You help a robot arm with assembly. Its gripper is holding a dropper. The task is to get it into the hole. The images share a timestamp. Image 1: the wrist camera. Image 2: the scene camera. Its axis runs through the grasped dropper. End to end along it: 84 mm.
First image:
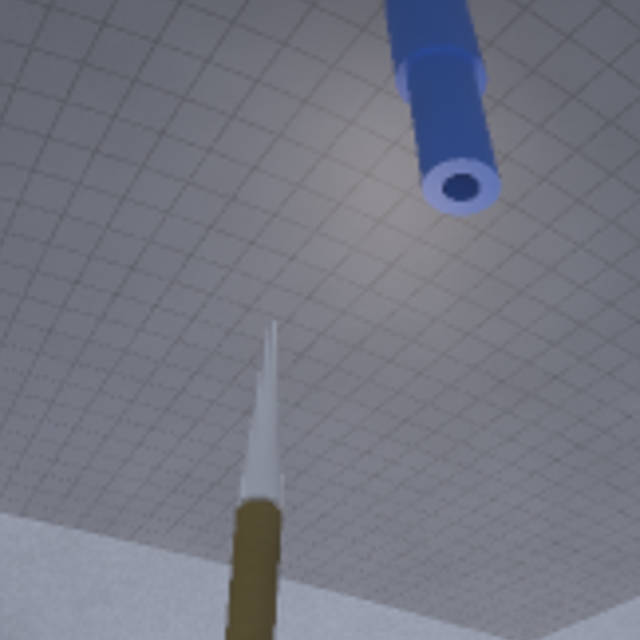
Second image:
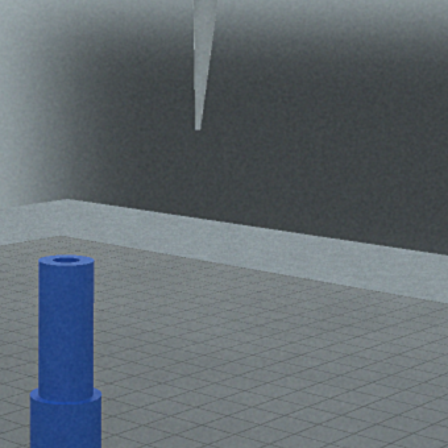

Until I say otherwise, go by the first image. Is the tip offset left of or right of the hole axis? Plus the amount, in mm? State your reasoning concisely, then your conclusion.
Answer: Tip at (272, 322), hole at (461, 187)
Gap along the axis ≈ 31.3 mm
Pushed straight in, it lands at (274, 183)
Its miss has a component of 186.6 px left
Scale that way ≈ 6.18 px/mm
Offset = 186.6 / 6.18 = 30.2 mm
Final answer: 30.2 mm left
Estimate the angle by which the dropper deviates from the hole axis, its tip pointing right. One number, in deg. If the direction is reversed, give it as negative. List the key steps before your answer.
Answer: Tip at (272, 322)
30 mm back along its center line: (260, 498)
If it were straight, that would be at (270, 500)
The difference has a component of 9.6 px left
At about 7.76 px/mm, that's 9.6 / 7.76 = 1.2 mm
Its back end leans asin(1.2 / 30) = 2° that way, so its tip points right
Final answer: 2
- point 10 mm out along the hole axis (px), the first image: (468, 228)
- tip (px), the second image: (197, 129)
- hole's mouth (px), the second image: (66, 260)
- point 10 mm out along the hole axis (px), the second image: (66, 217)
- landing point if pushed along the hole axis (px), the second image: (195, 266)
